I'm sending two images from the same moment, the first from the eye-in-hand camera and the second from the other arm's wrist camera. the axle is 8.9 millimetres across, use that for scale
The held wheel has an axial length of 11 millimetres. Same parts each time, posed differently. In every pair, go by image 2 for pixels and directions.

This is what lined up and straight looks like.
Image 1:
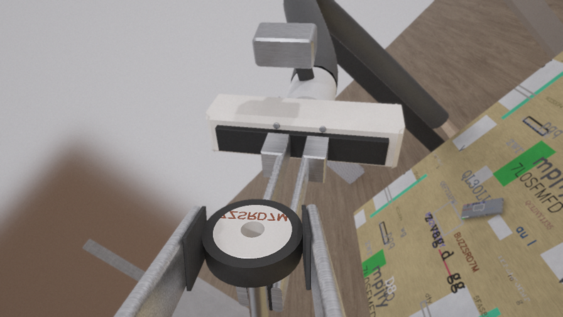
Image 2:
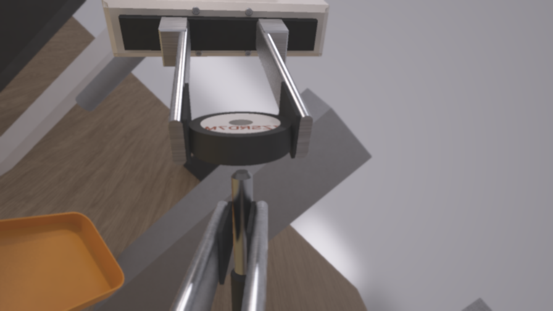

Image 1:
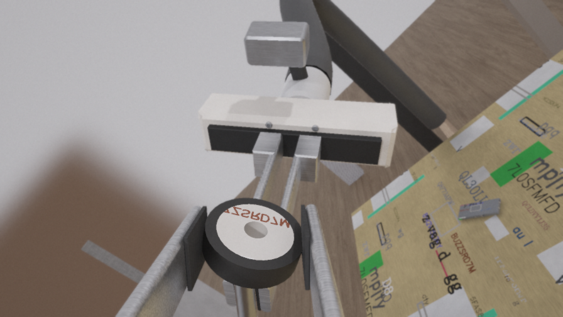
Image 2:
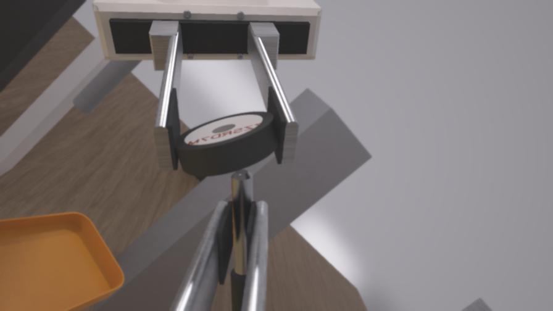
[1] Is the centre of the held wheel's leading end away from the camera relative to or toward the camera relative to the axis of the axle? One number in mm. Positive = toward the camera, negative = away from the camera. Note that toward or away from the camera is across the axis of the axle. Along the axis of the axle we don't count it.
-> 1
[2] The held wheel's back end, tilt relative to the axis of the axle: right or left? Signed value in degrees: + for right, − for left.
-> -14
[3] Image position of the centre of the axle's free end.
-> (241, 171)

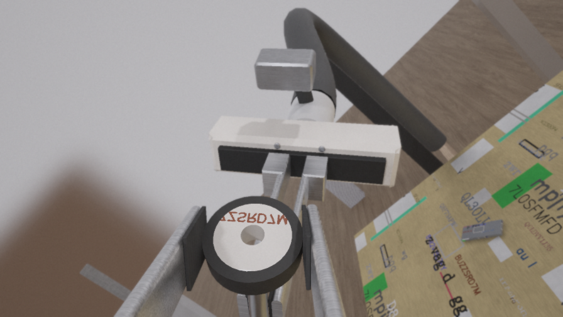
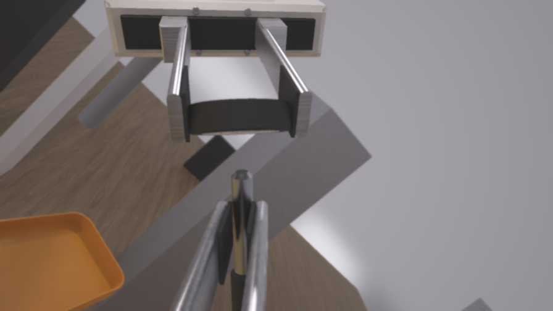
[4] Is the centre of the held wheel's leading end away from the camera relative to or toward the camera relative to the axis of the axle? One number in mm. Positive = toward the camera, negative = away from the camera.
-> 0
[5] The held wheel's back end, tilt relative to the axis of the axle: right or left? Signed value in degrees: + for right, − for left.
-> -1
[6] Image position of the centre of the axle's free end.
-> (241, 171)

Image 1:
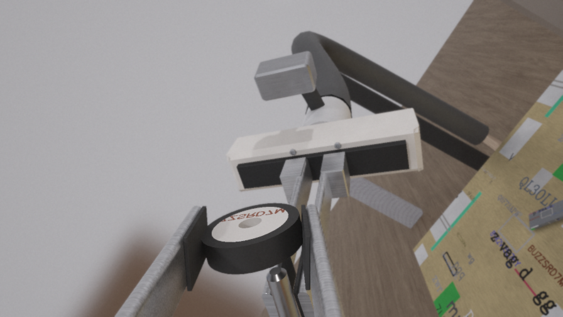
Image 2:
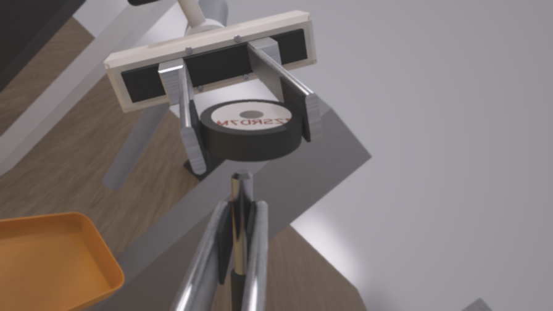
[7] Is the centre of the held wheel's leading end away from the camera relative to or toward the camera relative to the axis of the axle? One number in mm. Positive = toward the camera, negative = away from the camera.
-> -1
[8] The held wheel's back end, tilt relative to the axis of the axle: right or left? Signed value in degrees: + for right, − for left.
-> -1
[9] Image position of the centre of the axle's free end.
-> (241, 171)

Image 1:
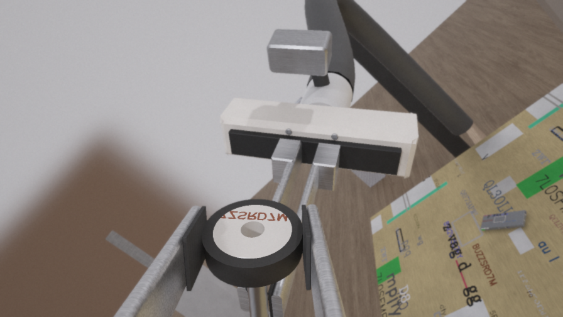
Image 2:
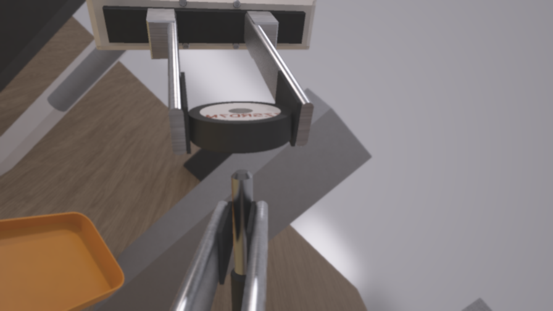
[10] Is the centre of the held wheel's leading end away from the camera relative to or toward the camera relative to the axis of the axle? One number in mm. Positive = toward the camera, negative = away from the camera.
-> 0
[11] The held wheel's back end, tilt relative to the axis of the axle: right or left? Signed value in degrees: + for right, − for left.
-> 0
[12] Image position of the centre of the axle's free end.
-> (241, 171)

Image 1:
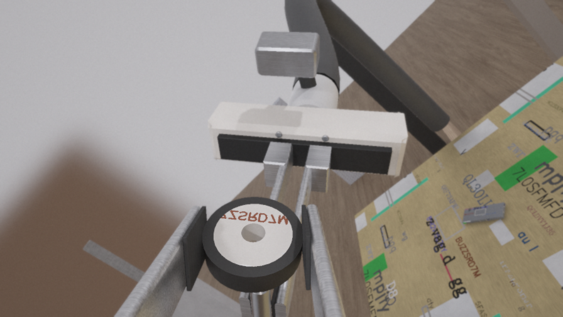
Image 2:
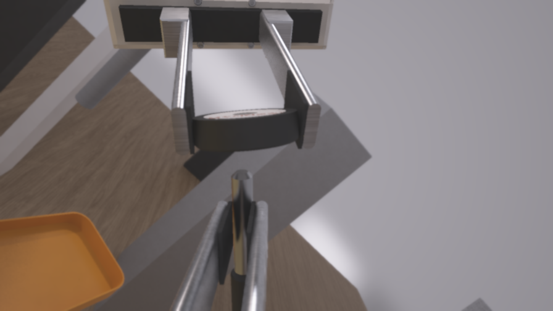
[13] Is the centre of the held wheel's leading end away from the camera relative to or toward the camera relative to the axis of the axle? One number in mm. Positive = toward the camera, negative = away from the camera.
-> 5
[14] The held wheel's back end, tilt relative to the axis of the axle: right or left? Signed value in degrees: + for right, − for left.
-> -4
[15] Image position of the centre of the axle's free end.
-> (241, 171)
